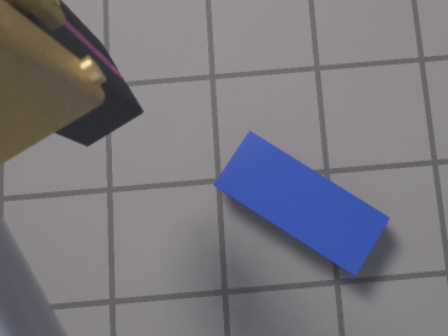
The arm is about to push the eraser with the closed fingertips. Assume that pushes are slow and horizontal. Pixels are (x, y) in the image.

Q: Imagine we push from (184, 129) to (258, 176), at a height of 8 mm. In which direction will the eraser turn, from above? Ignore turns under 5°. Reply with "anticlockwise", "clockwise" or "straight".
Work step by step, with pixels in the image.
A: In the image, it goes mostly right.
The center of mass is at (301, 203).
The push's line passes through the center of mass.
Pushing right, through the center of mass, slides it with almost no turn.
Answer: straight
